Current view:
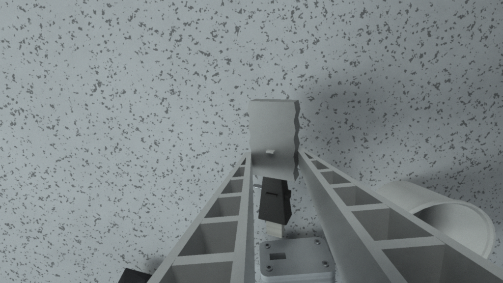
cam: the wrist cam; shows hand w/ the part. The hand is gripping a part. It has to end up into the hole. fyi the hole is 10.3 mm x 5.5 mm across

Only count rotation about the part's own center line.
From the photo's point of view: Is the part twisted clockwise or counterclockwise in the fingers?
clockwise

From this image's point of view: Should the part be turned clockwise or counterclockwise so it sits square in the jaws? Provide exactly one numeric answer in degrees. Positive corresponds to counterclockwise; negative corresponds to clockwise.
25
